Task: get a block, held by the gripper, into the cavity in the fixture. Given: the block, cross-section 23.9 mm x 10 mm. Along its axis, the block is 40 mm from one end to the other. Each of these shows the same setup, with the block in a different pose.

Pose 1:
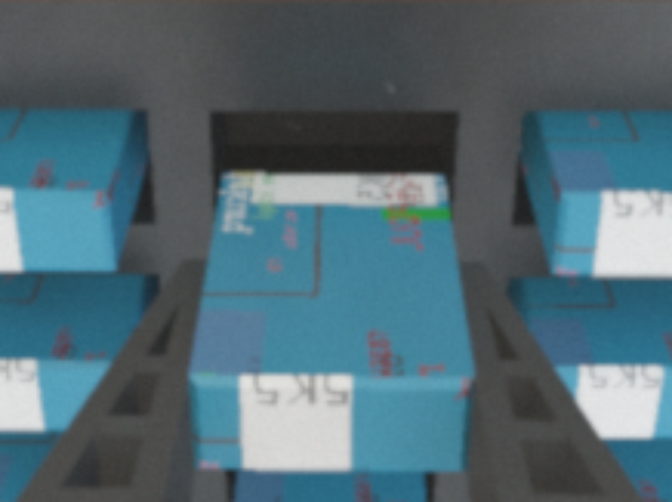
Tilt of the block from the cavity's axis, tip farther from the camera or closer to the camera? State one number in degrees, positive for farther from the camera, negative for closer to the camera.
0.0
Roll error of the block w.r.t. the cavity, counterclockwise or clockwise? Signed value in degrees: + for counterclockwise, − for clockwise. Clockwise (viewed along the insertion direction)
0.0
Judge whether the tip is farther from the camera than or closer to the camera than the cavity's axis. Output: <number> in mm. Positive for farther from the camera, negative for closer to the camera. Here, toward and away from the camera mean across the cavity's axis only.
0.0
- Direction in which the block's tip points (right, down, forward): [0.04, -0.53, 0.85]
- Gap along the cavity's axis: 11.1 mm

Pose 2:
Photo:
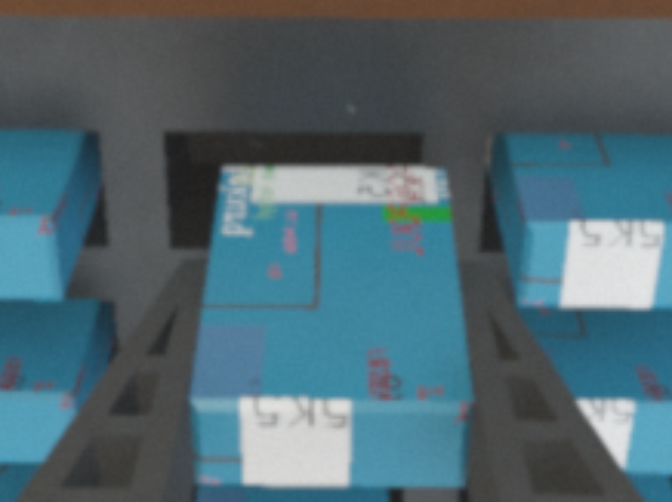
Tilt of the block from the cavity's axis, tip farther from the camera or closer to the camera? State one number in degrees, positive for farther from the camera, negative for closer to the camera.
-4.9
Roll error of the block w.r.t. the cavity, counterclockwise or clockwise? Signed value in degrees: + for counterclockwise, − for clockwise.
0.3
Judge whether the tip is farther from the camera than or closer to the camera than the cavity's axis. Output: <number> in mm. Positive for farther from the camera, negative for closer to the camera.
-0.8
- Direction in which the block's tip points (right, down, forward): [0.04, -0.60, 0.80]
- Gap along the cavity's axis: 4.1 mm

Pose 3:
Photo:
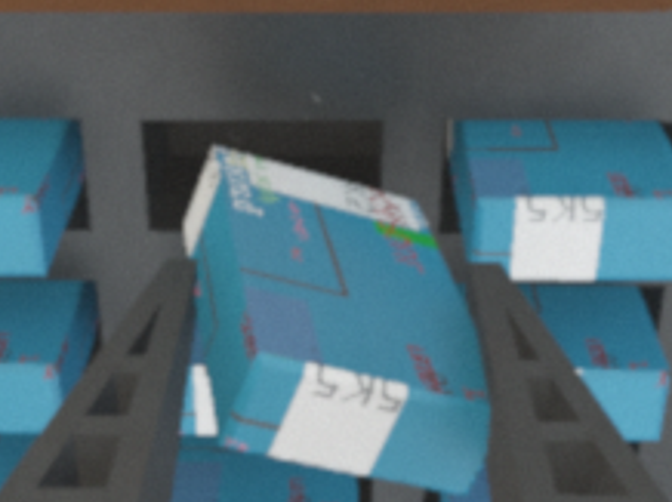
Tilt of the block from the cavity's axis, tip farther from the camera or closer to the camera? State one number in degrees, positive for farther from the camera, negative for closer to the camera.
-1.5
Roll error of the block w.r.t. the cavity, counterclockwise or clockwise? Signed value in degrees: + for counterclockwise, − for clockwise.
-21.1
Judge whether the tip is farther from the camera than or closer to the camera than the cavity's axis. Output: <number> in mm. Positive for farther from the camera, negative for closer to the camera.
-2.9
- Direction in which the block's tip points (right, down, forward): [-0.14, -0.55, 0.83]
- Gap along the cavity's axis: 14.0 mm
